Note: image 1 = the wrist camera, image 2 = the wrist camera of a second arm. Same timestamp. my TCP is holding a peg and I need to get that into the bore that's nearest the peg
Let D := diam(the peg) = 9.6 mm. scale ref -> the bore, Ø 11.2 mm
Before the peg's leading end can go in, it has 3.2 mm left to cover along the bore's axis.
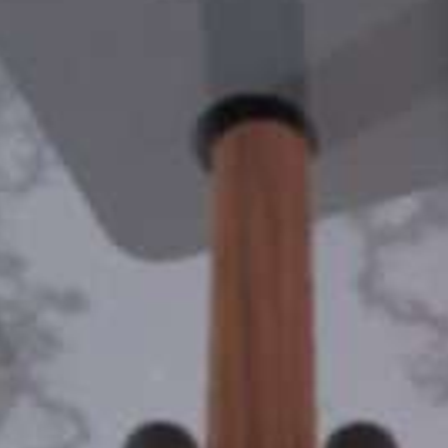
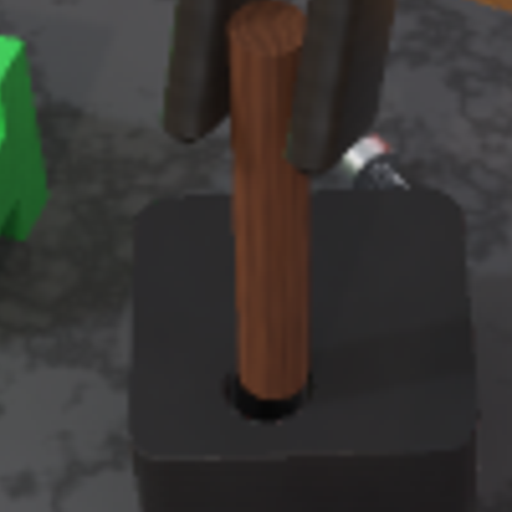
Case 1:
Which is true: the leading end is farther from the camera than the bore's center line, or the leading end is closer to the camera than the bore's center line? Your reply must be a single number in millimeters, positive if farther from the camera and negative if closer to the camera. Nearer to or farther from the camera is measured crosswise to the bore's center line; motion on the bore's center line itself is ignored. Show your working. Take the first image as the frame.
The first image: leading end at (261, 159), bore at (254, 142)
The second image: leading end at (273, 372), bore at (268, 387)
Let g be the gap along the axis, d the offset away from the first image's camera, and s the offset to the right in the first image
s ≈ 0.8 mm
In the first image it looks 1.7 mm out along the axis: 0.62 g + 0.79 d = 1.7
In the second image it looks 2.0 mm out along the axis: 0.63 g - 0.7 d - 0.35 s = 2.0
Solving: g = 3.2 mm, d = -0.4 mm
So: -0.4
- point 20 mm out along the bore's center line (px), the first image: (247, 276)
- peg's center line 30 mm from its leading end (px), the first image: (261, 375)
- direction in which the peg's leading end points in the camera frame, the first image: [-0.01, -0.72, 0.70]
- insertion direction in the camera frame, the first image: [0.02, -0.71, 0.70]
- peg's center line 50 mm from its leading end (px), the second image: (270, 116)
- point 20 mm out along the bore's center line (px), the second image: (262, 292)
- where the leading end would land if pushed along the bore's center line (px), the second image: (274, 386)
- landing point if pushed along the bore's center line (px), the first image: (262, 139)
